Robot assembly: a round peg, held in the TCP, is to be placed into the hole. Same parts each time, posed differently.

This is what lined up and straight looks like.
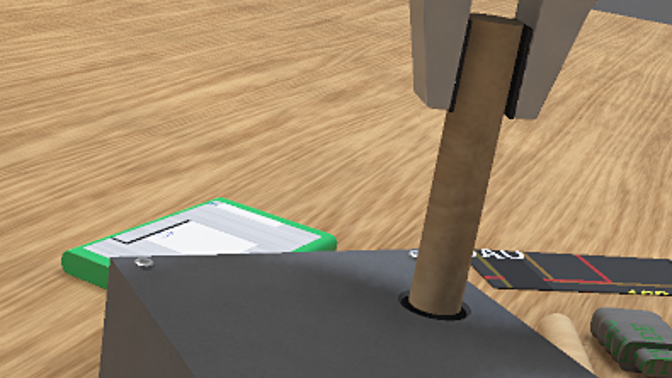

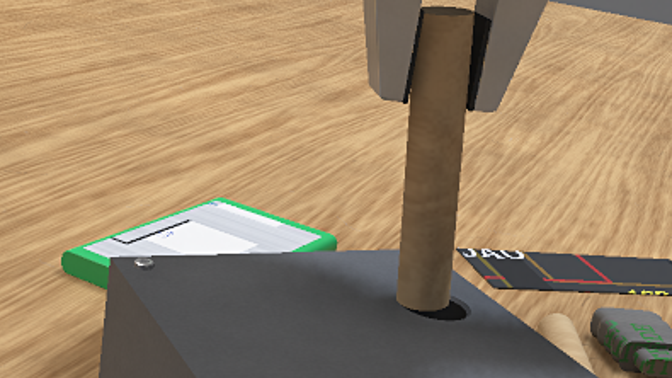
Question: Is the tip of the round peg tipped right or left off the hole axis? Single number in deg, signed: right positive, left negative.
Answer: 7
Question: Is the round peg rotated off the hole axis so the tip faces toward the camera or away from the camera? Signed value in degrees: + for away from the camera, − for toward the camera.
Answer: 2
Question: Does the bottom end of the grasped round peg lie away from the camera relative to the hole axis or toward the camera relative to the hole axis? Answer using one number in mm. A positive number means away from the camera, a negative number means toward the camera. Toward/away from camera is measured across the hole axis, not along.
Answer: -0.8
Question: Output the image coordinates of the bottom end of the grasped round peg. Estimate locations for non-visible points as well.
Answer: (422, 299)
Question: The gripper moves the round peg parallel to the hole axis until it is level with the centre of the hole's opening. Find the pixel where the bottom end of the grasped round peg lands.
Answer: (422, 303)
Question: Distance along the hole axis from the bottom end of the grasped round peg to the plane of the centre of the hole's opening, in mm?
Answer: 0.8 mm

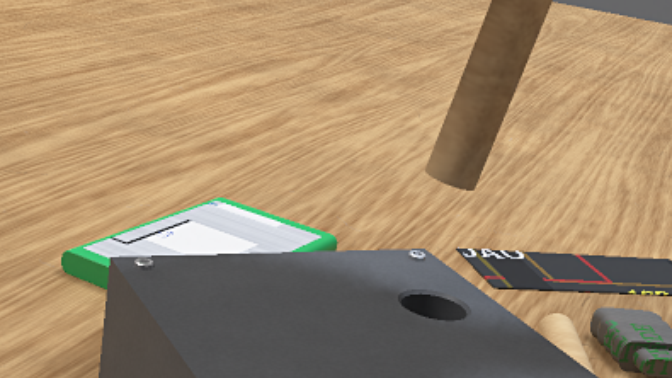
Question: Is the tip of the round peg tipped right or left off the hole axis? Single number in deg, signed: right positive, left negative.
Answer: -10
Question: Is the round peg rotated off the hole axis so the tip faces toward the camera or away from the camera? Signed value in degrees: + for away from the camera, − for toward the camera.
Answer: -3
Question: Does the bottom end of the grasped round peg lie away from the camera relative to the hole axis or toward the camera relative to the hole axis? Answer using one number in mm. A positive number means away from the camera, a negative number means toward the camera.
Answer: 5.8
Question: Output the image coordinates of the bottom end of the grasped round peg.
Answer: (449, 179)
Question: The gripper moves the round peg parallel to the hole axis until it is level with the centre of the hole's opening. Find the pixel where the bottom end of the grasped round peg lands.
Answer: (426, 292)
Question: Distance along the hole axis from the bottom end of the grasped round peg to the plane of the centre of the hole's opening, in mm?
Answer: 25.3 mm

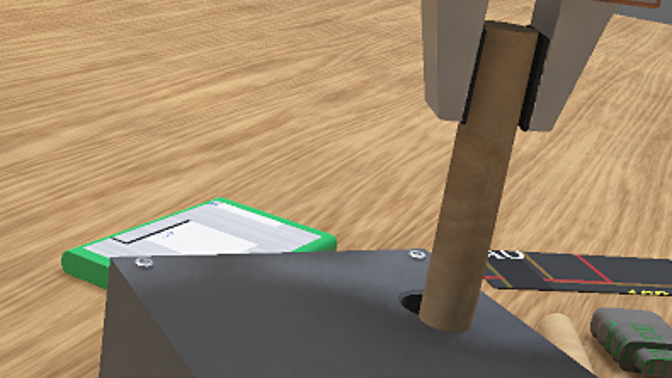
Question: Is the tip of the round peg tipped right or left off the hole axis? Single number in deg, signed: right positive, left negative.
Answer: 0
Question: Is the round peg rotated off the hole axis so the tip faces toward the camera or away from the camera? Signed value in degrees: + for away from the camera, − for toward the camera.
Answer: 0
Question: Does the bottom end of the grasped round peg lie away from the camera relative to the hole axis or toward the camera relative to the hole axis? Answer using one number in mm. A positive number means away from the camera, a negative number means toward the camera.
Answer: -7.3
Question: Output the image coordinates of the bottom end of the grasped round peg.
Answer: (445, 320)
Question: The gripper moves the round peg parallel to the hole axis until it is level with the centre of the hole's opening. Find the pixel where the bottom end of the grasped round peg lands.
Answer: (445, 320)
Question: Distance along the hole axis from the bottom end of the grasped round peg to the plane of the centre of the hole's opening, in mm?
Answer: 0.1 mm

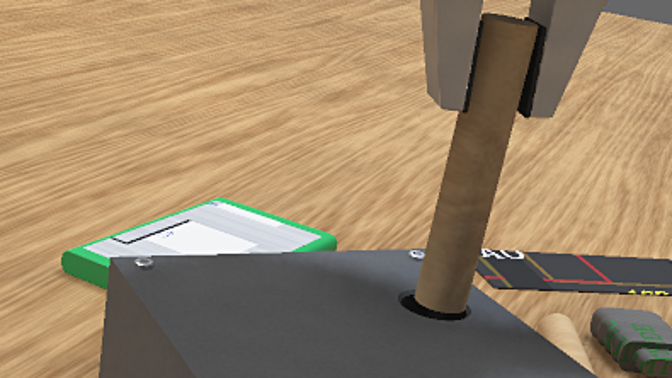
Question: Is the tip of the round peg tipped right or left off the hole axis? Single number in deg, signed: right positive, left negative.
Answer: -2
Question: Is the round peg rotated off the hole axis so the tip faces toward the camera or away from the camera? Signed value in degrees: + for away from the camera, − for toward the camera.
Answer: -1
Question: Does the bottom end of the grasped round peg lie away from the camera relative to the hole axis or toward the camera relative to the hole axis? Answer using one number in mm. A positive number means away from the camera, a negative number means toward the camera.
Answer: 1.3
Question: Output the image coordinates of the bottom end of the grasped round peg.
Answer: (440, 302)
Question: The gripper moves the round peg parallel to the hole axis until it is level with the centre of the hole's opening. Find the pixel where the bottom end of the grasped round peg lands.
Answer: (439, 303)
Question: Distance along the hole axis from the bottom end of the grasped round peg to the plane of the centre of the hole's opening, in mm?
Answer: 0.3 mm

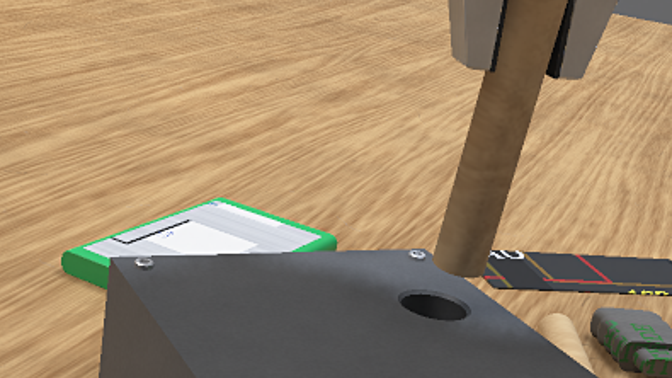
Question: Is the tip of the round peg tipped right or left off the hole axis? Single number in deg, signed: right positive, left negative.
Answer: -4
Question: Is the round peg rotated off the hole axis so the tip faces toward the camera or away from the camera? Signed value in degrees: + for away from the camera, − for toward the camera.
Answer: 4
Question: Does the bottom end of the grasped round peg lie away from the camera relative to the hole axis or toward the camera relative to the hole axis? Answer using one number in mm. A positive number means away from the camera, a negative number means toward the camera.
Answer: 1.0
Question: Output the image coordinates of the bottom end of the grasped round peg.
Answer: (458, 265)
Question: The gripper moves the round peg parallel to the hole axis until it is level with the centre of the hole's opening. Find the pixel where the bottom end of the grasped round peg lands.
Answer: (449, 306)
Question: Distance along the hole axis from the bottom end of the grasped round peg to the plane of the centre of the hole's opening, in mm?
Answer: 9.2 mm

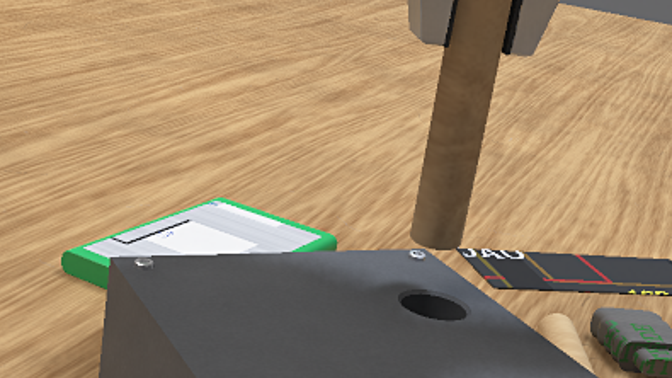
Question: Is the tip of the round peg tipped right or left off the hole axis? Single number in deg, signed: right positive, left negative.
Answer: 0
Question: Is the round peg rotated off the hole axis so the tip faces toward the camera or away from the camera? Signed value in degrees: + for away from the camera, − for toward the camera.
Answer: 6
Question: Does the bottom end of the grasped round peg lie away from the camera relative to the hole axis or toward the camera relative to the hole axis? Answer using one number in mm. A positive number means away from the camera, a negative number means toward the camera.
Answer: 7.6
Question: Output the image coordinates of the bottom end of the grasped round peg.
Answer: (435, 238)
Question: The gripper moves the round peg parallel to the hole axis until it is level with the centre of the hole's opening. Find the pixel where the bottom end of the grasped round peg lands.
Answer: (425, 289)
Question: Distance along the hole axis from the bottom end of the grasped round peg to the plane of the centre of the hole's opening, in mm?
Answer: 11.6 mm

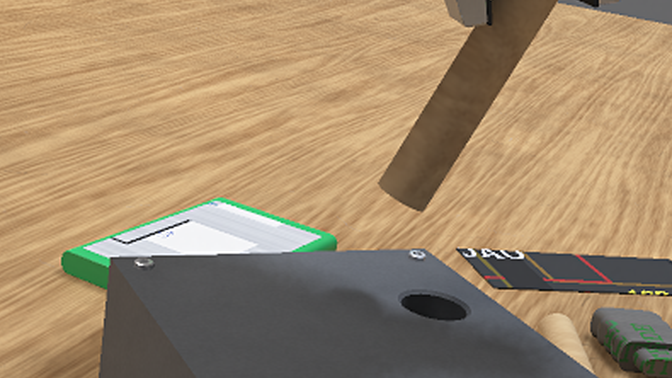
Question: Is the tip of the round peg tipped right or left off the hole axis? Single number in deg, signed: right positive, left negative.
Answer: -21
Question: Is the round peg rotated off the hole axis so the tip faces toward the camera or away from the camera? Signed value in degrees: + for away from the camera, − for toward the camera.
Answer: -6
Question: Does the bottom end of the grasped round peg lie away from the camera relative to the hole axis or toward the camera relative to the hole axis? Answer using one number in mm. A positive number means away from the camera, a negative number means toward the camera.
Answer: 0.7
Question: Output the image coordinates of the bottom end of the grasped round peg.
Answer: (400, 196)
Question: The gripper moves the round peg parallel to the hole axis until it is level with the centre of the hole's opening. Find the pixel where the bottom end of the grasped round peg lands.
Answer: (382, 292)
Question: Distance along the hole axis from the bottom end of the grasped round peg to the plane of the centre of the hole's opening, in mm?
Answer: 21.3 mm
